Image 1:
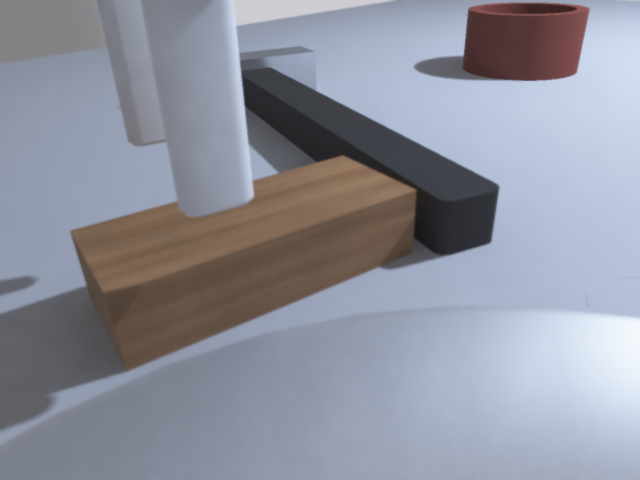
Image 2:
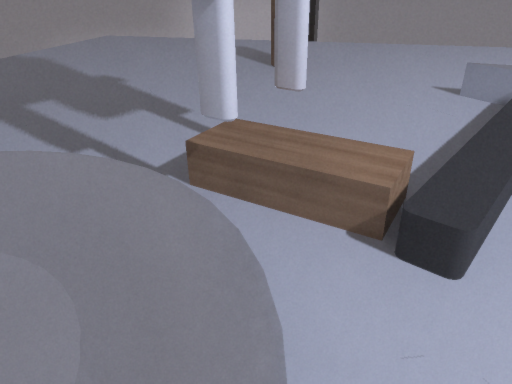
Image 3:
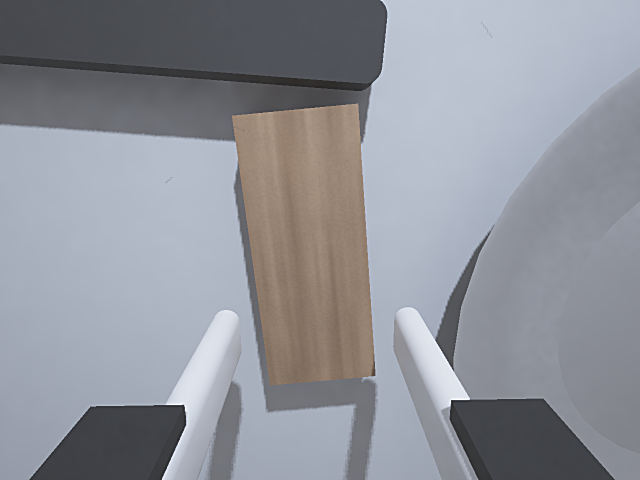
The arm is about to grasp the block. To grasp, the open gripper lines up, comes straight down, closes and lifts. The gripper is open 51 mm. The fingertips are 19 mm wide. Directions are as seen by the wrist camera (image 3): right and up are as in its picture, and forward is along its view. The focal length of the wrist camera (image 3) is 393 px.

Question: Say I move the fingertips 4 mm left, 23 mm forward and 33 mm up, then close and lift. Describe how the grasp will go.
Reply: It's held firmly, and lifts cleanly.

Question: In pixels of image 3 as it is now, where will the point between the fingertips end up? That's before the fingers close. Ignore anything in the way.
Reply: (308, 234)
